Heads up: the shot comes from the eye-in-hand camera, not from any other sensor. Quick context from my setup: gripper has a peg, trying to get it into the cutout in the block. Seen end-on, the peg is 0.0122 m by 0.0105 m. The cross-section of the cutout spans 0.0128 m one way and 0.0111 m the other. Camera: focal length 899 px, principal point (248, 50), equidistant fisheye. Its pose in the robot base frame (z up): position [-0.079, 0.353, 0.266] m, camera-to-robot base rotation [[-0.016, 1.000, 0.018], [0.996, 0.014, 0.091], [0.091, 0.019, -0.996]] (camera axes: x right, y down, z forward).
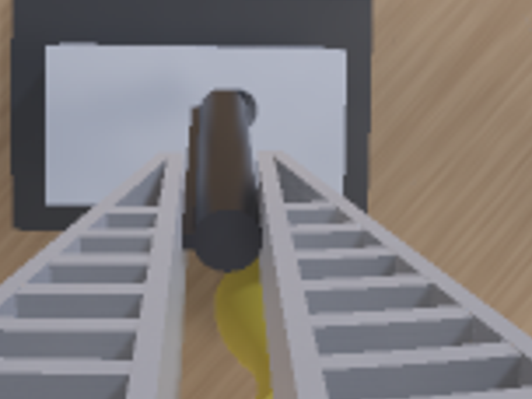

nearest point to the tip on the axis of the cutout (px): (244, 120)
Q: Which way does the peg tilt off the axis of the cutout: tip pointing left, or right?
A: right
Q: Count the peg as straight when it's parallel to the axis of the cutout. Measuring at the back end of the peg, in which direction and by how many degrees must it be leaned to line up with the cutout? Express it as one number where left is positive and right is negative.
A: -3°
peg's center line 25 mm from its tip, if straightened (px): (231, 122)
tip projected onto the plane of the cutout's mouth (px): (216, 102)
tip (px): (222, 111)
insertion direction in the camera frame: [-0.09, -0.02, 1.00]
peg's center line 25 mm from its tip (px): (224, 147)
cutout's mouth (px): (235, 110)
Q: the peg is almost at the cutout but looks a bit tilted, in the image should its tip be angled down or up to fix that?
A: its tip should be angled down.
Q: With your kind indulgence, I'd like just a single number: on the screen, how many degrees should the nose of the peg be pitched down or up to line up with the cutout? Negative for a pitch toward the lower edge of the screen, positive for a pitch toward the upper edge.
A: -12°
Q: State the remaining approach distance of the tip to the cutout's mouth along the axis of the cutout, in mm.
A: Unclear from nearly end-on: about 7 to 30 mm. A side view would settle it.
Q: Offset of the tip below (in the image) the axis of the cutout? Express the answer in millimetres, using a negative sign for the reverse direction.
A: -2.1
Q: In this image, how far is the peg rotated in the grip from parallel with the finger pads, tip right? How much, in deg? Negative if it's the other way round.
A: 0
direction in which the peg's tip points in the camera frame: [-0.04, -0.22, 0.97]
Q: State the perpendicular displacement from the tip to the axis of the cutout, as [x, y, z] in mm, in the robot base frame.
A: [2.1, 4.7, 0.0]
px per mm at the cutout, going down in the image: 4.0
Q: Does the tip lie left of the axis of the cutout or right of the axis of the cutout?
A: left
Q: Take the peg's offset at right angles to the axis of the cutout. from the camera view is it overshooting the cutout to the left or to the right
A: to the left
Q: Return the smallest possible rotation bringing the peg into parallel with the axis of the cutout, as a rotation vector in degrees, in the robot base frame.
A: [-3, -12, 0]
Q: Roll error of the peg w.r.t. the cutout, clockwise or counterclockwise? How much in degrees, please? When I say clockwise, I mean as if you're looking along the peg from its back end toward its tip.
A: 2° counterclockwise
